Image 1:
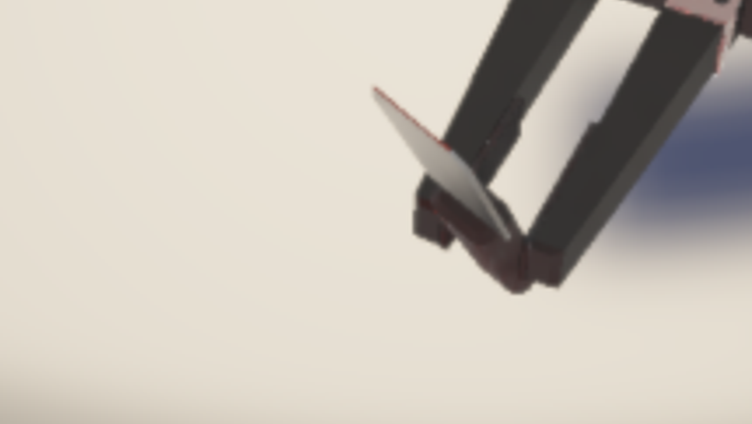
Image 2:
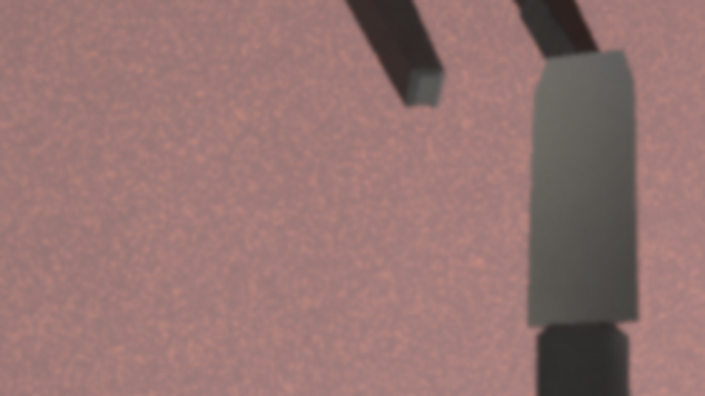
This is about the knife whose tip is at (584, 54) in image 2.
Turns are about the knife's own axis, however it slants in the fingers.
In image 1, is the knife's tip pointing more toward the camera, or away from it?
Toward
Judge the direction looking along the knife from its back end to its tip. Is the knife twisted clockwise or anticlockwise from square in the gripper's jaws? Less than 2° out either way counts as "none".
Anticlockwise
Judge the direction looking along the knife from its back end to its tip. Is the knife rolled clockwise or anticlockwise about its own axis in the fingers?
Anticlockwise
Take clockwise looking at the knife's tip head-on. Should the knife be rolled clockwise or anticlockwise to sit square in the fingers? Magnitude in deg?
Anticlockwise, 19°
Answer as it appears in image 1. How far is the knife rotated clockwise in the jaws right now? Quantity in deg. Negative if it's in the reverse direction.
19
